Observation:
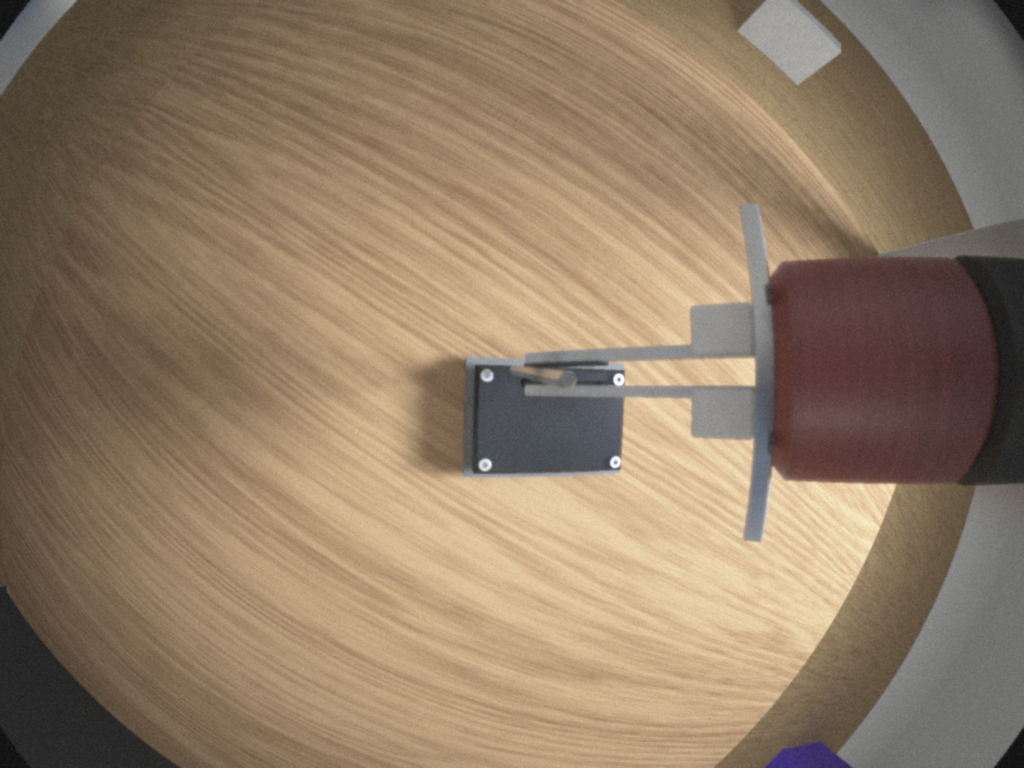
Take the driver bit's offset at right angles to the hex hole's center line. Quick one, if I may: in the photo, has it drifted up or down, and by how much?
Up, 6.1 mm

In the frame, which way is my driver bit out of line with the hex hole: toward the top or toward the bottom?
top

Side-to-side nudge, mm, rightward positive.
7.0 mm

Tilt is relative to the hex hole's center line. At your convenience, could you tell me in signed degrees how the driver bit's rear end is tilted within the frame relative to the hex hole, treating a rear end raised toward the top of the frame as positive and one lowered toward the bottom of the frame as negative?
-4°
